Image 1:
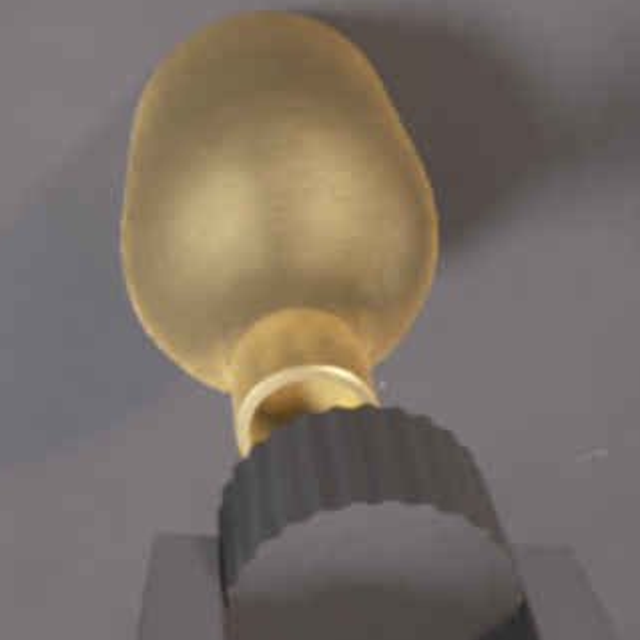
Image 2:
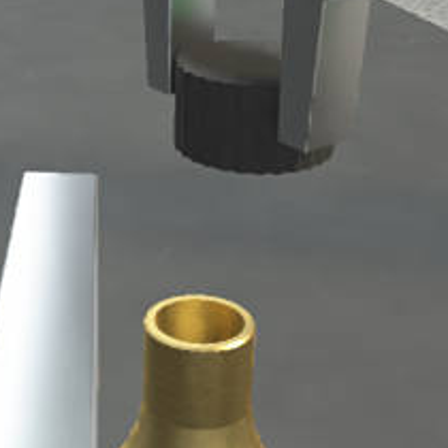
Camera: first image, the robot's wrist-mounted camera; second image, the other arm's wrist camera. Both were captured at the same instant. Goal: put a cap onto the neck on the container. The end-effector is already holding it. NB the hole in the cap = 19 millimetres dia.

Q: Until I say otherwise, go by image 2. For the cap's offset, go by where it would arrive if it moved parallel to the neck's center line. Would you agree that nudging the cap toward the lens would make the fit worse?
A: No
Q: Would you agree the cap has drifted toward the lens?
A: No
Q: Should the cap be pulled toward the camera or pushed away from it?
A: pulled
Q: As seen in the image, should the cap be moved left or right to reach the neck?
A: Left
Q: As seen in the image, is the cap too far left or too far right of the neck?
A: Too far right
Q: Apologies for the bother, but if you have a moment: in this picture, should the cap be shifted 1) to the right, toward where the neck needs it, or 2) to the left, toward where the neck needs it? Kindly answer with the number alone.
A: 2
